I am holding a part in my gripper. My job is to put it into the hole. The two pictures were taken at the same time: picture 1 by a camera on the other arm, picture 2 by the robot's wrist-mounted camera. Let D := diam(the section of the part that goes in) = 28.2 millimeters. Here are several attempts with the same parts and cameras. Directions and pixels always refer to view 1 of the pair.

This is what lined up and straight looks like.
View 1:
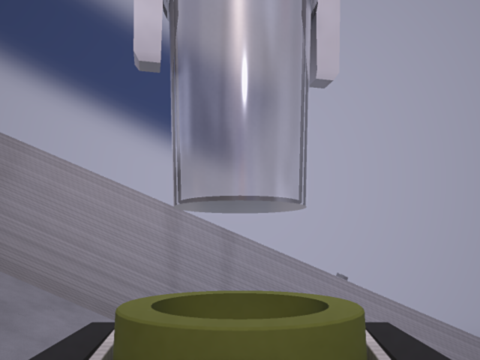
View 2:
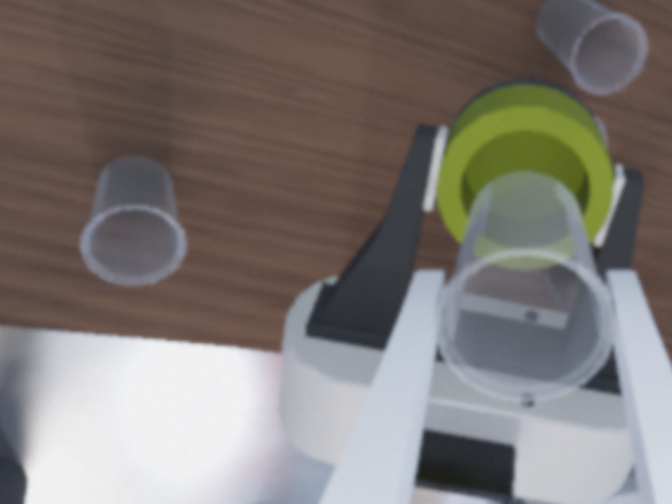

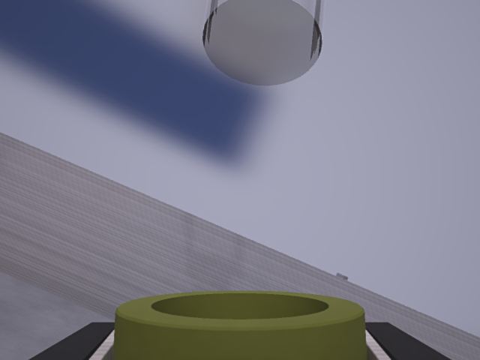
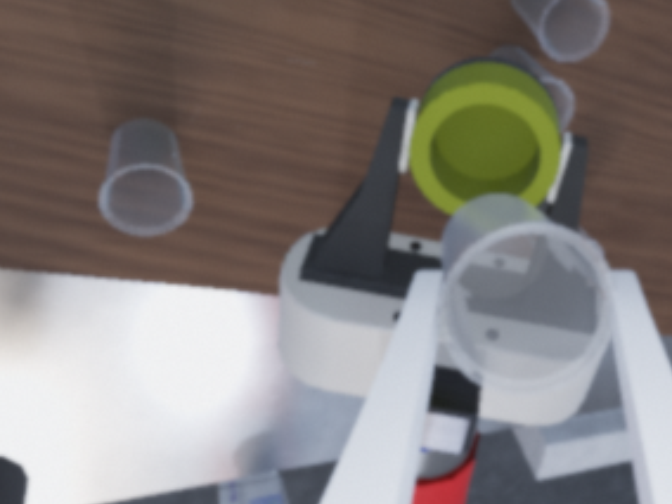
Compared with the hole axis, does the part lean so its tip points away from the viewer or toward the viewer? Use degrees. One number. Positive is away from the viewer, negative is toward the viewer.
-18

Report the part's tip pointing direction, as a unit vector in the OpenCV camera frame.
[-0.11, 0.88, -0.46]

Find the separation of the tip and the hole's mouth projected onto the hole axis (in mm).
58.5 mm

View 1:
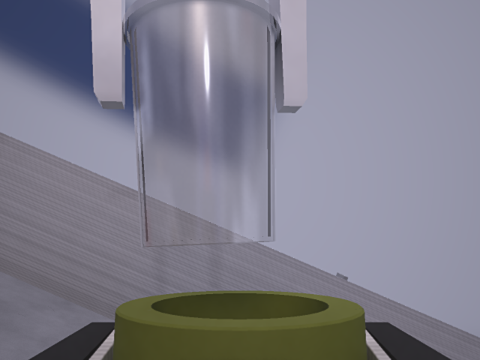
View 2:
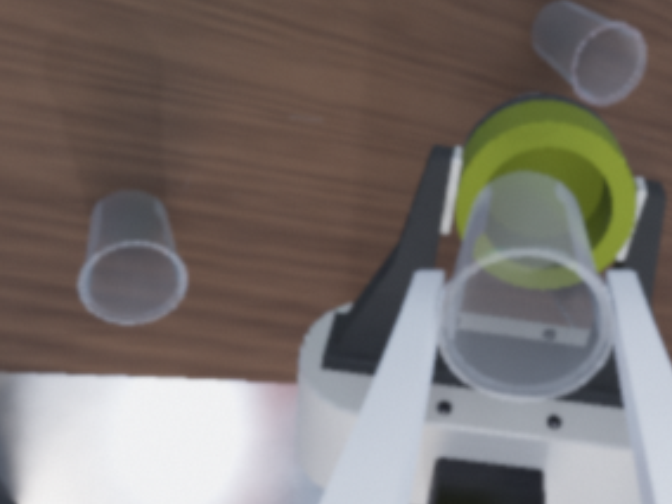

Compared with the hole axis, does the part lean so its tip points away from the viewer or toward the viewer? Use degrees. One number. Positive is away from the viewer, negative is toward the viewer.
1

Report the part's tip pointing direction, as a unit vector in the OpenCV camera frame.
[0.04, 0.99, -0.15]

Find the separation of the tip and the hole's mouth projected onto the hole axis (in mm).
12.1 mm

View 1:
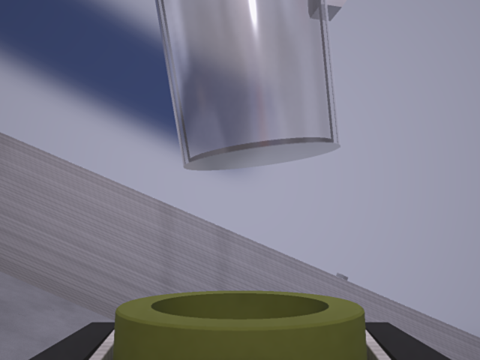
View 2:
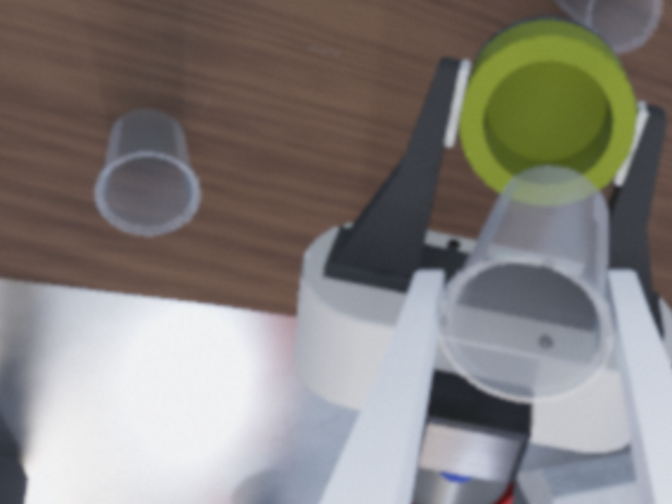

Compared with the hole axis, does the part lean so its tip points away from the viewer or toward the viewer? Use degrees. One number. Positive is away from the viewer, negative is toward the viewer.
6

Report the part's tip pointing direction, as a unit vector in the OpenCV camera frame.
[0.13, 0.99, -0.07]

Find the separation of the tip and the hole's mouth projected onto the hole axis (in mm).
27.3 mm

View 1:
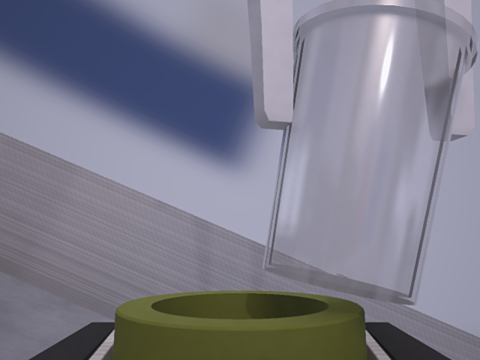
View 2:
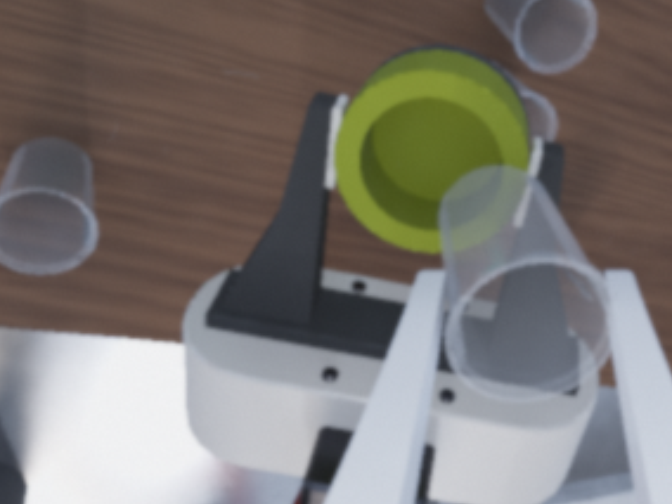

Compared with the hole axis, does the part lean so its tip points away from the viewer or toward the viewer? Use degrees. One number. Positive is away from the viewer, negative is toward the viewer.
0

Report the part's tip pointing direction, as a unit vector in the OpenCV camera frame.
[-0.21, 0.97, -0.13]

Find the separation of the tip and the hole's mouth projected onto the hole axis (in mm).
4.5 mm

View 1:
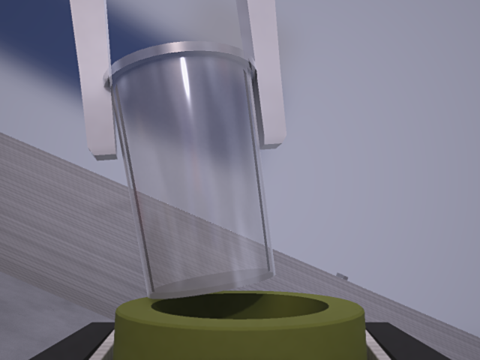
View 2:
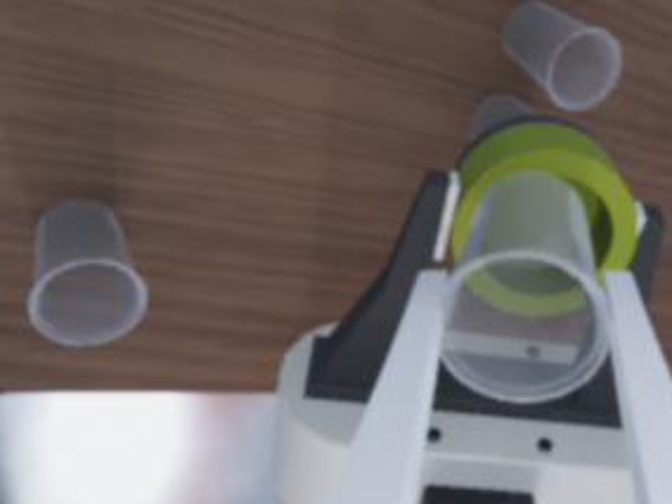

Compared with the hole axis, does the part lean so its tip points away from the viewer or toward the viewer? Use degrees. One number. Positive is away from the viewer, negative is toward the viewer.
1

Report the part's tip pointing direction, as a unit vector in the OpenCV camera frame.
[0.16, 0.98, -0.13]

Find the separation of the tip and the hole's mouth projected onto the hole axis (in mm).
3.3 mm
